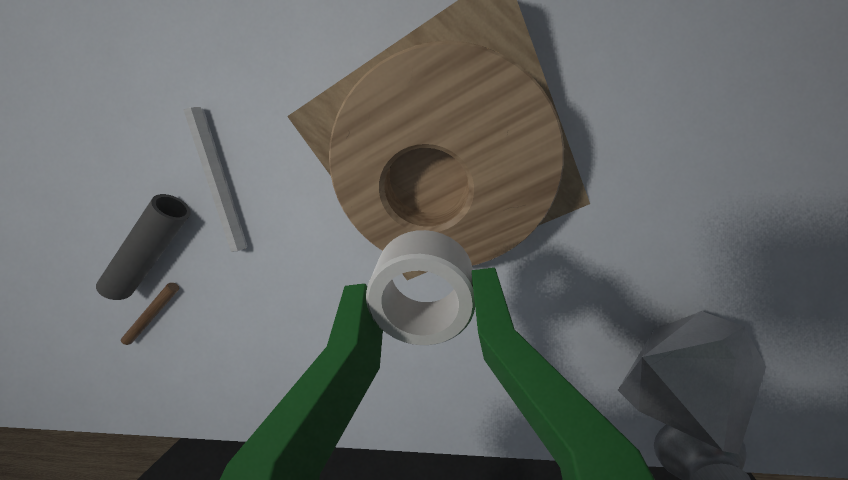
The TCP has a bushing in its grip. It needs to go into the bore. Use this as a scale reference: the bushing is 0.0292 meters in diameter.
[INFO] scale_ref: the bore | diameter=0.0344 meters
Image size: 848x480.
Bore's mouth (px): [426, 191]
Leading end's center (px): [424, 274]
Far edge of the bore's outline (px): [421, 228]
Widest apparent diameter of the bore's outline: 85 px
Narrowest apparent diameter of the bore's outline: 79 px
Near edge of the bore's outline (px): [431, 149]
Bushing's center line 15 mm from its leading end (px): [420, 303]
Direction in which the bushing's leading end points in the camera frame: [0.08, -0.42, 0.90]
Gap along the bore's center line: 4.4 cm
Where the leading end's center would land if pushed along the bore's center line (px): [431, 209]
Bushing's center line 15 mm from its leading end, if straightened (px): [420, 308]
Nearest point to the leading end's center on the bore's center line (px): [416, 251]
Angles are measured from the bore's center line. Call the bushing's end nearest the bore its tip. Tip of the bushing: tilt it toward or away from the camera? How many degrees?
Toward, 6°
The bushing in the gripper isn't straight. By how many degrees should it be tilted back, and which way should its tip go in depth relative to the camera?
6°, tip toward the camera
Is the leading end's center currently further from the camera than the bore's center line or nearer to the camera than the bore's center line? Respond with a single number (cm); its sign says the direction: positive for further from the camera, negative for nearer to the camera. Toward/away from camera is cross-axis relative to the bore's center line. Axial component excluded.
0.8
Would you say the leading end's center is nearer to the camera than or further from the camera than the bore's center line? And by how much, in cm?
Further, 0.8 cm
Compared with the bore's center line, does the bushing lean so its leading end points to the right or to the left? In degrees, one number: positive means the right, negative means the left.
2
